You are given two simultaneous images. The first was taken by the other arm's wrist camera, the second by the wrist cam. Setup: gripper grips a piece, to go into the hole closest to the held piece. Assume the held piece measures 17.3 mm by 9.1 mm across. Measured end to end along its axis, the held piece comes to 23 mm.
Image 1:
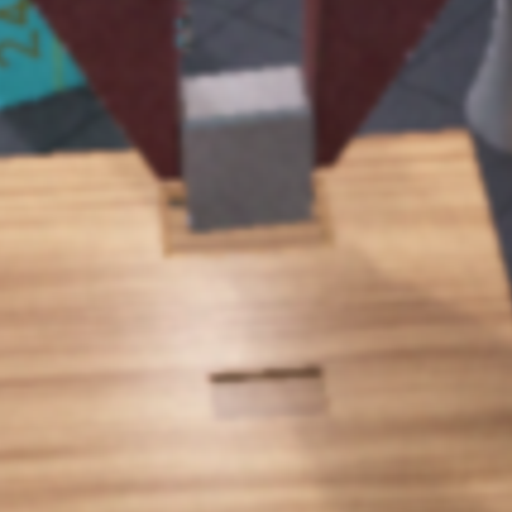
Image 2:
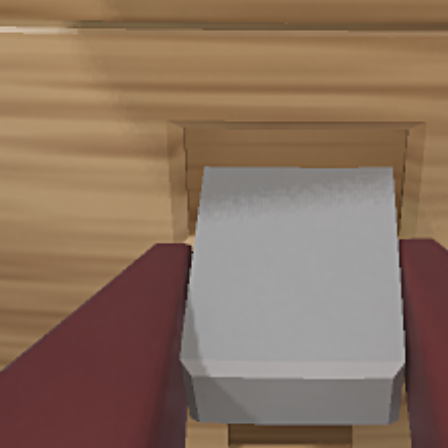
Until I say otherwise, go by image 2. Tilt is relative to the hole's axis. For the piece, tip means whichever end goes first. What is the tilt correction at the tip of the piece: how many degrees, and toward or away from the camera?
10° away from the camera
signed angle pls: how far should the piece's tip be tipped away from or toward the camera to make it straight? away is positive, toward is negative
+10°
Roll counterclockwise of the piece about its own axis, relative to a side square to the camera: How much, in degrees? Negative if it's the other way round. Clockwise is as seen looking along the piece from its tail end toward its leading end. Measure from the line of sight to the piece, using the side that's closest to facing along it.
2
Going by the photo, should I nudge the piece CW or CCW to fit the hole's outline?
Nudge it 2° CW.
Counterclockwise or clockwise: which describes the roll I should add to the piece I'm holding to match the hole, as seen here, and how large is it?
Clockwise, 2°.
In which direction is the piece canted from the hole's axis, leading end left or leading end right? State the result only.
right
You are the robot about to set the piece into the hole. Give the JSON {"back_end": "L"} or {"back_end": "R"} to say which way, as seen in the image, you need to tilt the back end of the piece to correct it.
{"back_end": "R"}
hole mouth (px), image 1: (245, 217)
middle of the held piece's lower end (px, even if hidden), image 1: (247, 208)
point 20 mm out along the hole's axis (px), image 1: (244, 101)
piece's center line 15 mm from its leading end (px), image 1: (244, 136)
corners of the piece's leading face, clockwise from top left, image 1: (190, 195), (298, 183), (304, 222), (195, 234)
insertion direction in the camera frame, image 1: [0.06, 0.73, 0.68]
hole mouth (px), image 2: (295, 191)
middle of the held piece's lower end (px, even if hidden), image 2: (299, 194)
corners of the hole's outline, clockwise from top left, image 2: (182, 134), (409, 135), (400, 242), (188, 242)
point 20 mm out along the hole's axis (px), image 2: (299, 334)
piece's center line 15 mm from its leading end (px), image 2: (295, 319)
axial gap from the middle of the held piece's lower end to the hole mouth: 1.1 mm
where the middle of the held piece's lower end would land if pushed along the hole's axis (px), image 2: (299, 187)
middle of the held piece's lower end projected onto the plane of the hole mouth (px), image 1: (247, 214)
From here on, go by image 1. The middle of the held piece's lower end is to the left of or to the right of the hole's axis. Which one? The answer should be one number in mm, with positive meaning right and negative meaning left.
0.3
